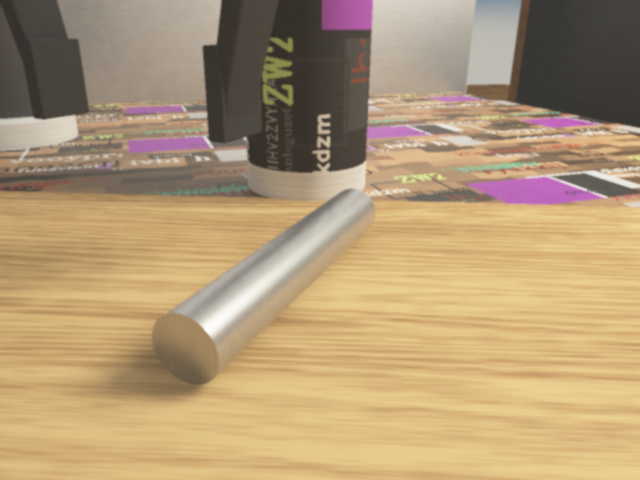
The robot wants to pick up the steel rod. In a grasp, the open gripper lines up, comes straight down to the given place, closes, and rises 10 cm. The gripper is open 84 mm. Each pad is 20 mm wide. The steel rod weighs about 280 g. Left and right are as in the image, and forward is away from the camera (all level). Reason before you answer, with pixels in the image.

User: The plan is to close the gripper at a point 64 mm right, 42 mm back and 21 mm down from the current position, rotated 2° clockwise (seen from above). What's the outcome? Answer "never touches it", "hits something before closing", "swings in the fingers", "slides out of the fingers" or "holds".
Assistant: Open fingertips: (205, 194) and (423, 237)
Their height above the table: 26 mm
Way in: clear.
Between the pads: nothing. They close 6 mm short of it.
Answer: never touches it
